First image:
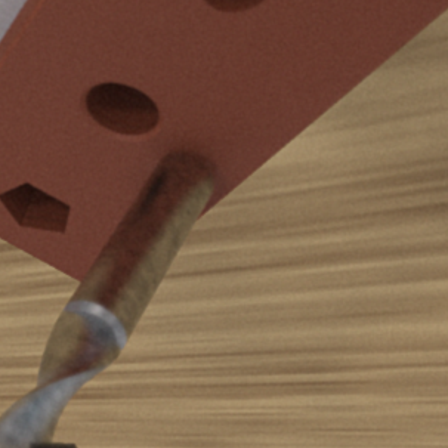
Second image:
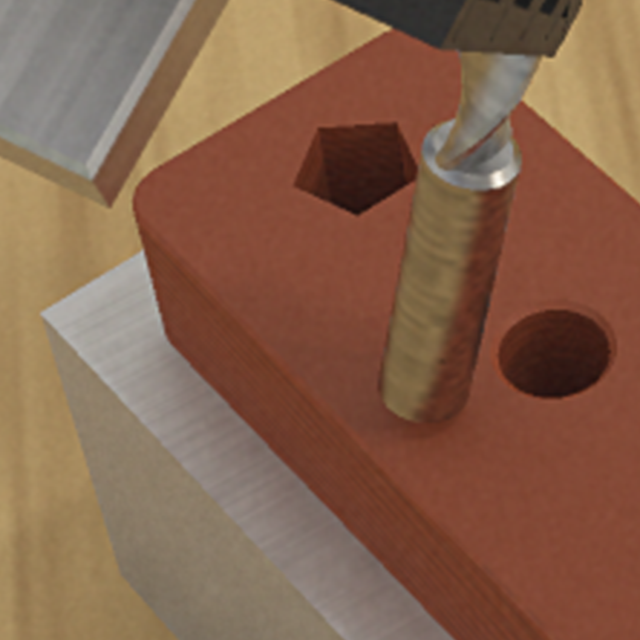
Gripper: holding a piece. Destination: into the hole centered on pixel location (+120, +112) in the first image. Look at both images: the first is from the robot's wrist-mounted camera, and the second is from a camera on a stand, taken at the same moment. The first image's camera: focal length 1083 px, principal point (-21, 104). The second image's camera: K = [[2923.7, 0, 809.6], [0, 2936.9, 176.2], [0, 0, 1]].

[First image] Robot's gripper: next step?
Swing the piece's tail end 10° to the right and 9° further from the camera, pivoting on its leading end. Move the piece 11 mm to the left and 7 mm nearer to the camera. Then push it straight in.
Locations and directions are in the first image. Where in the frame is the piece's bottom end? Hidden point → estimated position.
(186, 174)
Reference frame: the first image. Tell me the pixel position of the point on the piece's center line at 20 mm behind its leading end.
(130, 268)
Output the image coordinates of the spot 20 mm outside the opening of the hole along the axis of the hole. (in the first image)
(77, 228)
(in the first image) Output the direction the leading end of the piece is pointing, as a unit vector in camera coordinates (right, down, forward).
[0.49, -0.54, 0.68]
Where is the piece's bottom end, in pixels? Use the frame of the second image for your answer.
(422, 393)
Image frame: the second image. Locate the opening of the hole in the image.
(553, 349)
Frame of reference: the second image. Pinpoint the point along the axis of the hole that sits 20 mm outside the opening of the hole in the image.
(539, 205)
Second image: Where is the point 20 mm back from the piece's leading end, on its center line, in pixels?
(453, 242)
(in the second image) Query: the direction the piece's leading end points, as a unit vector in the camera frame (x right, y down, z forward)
[-0.22, 0.69, 0.68]
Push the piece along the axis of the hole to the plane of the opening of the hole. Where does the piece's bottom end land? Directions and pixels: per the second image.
(423, 401)
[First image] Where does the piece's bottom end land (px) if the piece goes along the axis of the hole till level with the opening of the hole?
(188, 167)
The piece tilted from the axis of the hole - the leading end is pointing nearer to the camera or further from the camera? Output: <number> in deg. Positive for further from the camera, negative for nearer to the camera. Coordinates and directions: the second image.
-1
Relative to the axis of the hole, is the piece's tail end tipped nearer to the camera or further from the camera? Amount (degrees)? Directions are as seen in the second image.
1° further
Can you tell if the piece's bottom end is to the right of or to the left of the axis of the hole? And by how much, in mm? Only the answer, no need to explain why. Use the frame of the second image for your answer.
12 mm left
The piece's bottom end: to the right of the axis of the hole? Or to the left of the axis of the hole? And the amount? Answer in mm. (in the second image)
12 mm left
